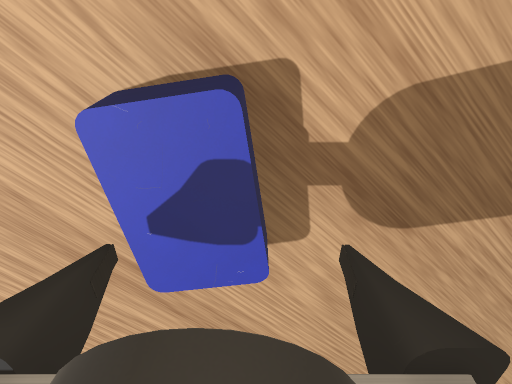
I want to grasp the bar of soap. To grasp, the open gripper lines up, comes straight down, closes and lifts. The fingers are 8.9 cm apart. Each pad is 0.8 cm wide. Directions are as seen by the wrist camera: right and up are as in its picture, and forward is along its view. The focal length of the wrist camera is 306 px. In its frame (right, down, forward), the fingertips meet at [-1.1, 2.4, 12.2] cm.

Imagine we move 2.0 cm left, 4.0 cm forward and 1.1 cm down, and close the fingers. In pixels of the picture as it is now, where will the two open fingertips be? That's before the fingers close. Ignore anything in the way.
[113, 257] and [281, 257]

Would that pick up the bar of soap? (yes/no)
yes
